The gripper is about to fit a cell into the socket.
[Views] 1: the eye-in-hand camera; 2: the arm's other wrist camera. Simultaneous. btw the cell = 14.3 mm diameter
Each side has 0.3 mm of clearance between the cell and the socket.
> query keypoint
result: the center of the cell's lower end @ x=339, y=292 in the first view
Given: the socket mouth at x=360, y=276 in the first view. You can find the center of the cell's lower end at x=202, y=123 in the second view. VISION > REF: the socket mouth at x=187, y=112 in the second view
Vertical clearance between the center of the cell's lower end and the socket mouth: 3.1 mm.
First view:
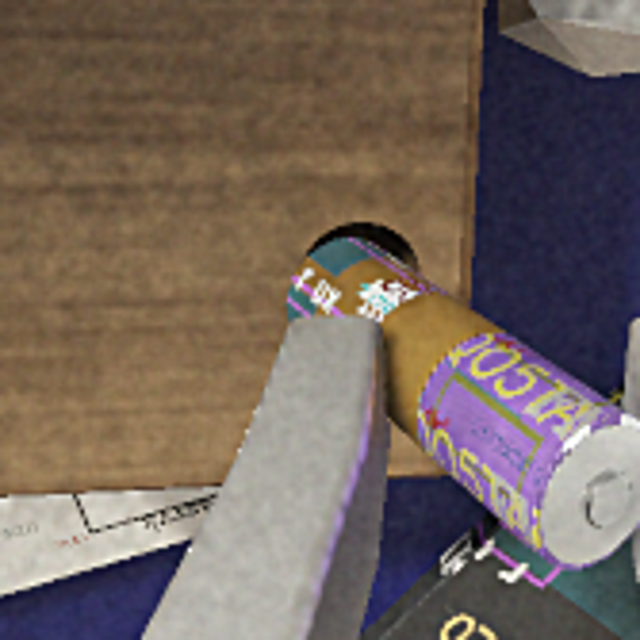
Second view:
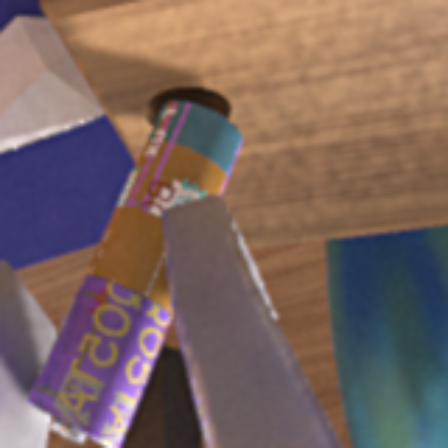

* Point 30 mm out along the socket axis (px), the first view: x=369, y=413
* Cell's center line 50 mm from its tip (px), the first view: x=600, y=495
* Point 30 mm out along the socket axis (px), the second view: x=195, y=282
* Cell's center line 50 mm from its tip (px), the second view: x=71, y=426
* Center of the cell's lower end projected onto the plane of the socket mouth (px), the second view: x=201, y=107
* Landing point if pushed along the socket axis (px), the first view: x=339, y=281
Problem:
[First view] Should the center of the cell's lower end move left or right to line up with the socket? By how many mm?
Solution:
Right, 3 mm
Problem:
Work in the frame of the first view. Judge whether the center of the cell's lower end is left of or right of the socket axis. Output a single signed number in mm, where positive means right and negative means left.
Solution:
-3
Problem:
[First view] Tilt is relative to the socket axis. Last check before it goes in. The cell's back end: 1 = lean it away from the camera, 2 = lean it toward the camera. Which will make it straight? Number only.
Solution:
1
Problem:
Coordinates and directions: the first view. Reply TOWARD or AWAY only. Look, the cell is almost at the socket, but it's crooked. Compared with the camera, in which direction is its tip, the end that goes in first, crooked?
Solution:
AWAY
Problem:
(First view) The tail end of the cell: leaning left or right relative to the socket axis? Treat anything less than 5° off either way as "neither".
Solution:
Right
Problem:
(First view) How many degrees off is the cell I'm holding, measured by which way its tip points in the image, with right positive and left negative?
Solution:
-26°
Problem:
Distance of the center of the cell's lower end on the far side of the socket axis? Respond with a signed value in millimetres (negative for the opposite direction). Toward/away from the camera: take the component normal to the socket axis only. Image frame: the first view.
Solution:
0
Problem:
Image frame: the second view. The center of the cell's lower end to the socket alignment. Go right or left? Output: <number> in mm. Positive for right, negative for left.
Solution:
-2
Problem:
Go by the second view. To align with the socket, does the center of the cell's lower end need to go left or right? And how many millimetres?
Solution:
Left, 2 mm
